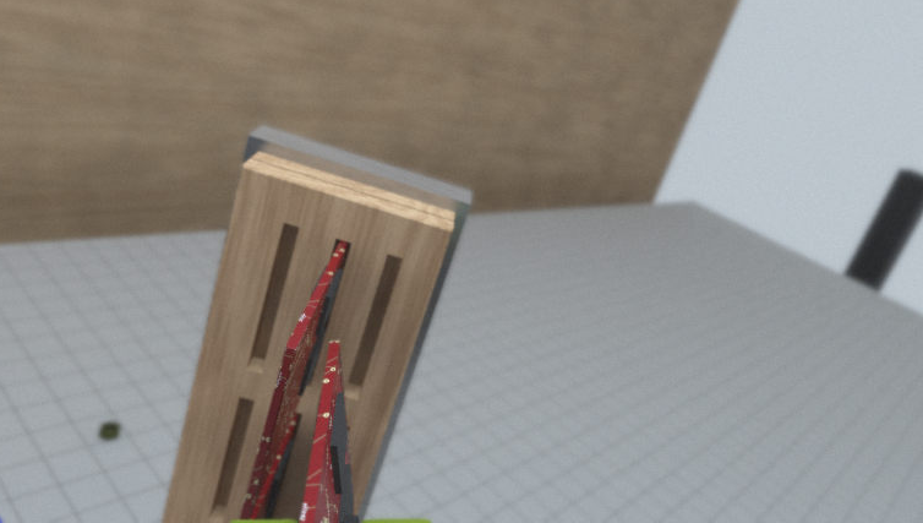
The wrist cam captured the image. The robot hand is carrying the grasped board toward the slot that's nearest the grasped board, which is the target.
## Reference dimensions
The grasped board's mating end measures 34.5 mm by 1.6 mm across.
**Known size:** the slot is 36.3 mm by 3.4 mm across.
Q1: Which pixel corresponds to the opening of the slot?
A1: (372, 329)
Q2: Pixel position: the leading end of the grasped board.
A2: (342, 424)
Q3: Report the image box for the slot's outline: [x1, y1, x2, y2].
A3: [343, 253, 403, 400]
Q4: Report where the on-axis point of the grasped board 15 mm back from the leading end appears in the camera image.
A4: (336, 483)
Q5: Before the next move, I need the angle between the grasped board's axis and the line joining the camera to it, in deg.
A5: 37 degrees
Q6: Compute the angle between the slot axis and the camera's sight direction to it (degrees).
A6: 29 degrees
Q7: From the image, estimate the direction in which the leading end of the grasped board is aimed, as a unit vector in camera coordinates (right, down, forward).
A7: [-0.11, -0.36, 0.92]
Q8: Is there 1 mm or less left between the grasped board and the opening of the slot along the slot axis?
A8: No
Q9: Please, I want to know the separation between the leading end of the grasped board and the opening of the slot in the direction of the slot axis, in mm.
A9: 31.1 mm
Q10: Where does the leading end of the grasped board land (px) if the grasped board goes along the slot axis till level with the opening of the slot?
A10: (368, 339)
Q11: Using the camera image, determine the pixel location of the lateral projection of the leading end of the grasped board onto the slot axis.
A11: (346, 413)
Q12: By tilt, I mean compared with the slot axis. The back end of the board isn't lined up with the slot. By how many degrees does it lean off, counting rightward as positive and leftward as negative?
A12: +7°
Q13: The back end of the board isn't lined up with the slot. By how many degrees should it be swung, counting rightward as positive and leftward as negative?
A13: -7°
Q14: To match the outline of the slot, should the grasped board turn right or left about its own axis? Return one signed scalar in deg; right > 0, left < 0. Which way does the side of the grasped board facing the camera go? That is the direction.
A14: 19
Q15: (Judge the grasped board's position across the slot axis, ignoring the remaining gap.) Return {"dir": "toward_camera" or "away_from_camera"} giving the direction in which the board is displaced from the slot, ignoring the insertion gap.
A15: {"dir": "away_from_camera"}
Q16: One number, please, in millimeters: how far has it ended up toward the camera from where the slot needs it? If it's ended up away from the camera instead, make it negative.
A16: -2.6 mm
